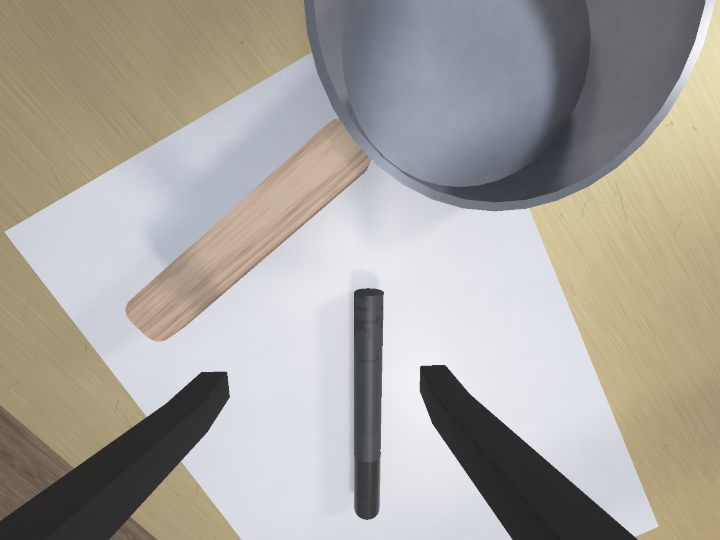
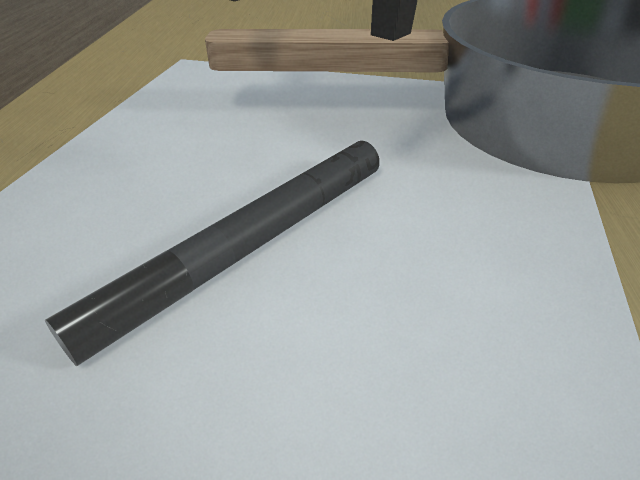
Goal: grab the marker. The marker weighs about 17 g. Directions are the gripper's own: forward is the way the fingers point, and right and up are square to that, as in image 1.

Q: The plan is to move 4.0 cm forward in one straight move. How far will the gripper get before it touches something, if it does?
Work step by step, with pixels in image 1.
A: Path of the gripper's tip: (325, 381) to (331, 336)
Height above the table: 6.9 cm to 2.9 cm
Nothing is in the way.
Answer: All the way

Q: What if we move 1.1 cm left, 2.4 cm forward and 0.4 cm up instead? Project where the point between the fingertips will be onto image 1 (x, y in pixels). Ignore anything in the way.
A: (302, 343)

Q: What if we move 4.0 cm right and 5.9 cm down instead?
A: (431, 513)

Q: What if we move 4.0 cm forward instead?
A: (331, 336)

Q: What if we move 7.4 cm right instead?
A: (530, 375)
